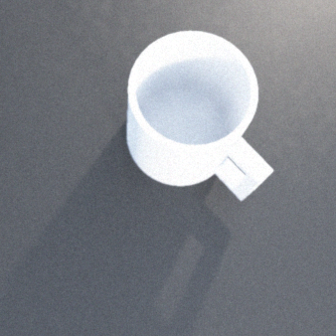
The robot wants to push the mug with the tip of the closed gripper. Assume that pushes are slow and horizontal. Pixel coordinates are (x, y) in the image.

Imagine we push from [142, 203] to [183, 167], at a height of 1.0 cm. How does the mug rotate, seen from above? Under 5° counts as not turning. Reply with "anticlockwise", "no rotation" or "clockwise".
anticlockwise
